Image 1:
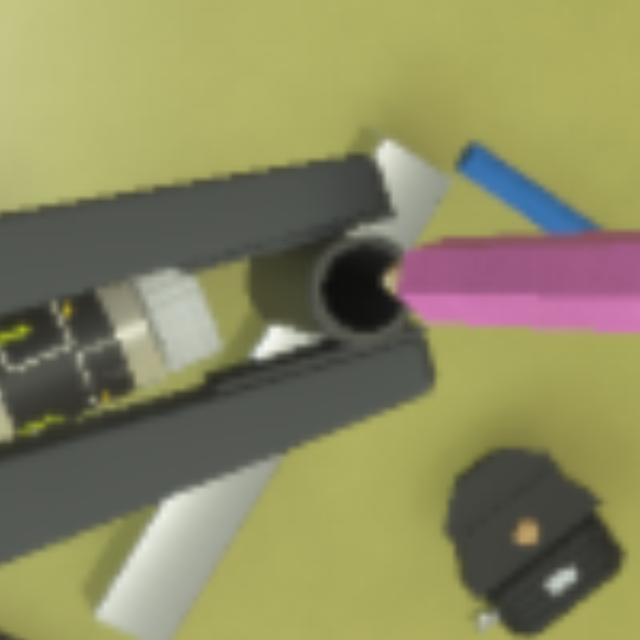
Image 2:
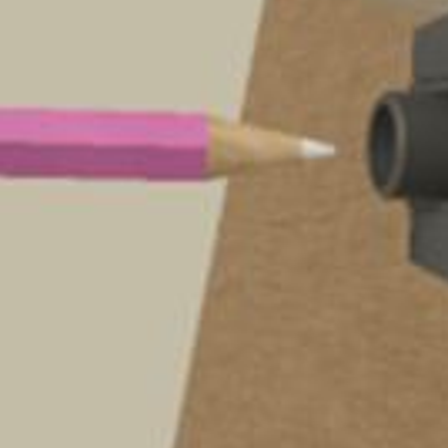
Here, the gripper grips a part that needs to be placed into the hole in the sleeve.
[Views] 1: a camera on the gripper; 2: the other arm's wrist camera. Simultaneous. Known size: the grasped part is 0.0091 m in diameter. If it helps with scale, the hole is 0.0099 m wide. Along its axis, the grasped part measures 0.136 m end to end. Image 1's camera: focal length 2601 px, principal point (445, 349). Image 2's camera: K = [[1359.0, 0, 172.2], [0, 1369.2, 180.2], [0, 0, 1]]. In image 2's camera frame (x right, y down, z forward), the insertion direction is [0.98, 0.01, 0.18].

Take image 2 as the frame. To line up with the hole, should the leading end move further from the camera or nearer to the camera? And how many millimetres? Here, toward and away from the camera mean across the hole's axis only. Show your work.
Image 2: leading end at (333, 151), hole at (382, 145)
Image 1: leading end at (386, 279), hole at (364, 288)
Let g be the gap along the axis, d the offset away from image 2's camera, and s the offset downward in image 2
s ≈ 0.7 mm
In image 2 it looks 5.7 mm out along the axis: 0.94 g + 0.33 d = 5.7
In image 1 it looks 2.3 mm out along the axis: 0.21 g + 0.9 d - 0.37 s = 2.3
Solving: g = 5.5 mm, d = 1.6 mm
=> 1.6 mm nearer
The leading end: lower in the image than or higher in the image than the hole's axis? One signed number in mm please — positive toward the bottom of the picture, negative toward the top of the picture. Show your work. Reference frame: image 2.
Leading end at (333, 151), hole at (382, 145)
Gap along the axis ≈ 5.4 mm
Pushed straight in, it lands at (377, 151)
Its miss has a component of 6.3 px toward the bottom of the picture
Scale that way ≈ 8.58 px/mm
Offset = 6.3 / 8.58 = 0.7 mm
=> 0.7
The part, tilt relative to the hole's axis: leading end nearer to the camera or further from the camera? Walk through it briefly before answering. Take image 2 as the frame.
If it were straight, the part would be seen about 73° from end-on
It's seen about 80° from end-on
Its tail end leans 80 - 73 = 7° further from the camera, so its leading end points nearer to the camera
=> nearer
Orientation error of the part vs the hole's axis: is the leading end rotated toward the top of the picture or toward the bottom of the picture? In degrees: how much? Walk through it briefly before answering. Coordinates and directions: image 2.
Leading end at (333, 151)
30 mm back along its center line: (76, 144)
If it were straight, that would be at (78, 148)
The difference has a component of 3.4 px toward the top of the picture
At about 8.8 px/mm, that's 3.4 / 8.8 = 0.4 mm
Its tail end leans asin(0.4 / 30) = 1° that way, so its leading end points toward the bottom of the picture
=> 1 degree down
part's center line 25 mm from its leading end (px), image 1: (469, 280)
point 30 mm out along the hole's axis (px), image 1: (427, 296)
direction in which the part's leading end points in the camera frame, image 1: [-0.36, -0.03, 0.93]
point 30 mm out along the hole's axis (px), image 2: (128, 142)
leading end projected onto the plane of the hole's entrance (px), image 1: (376, 278)
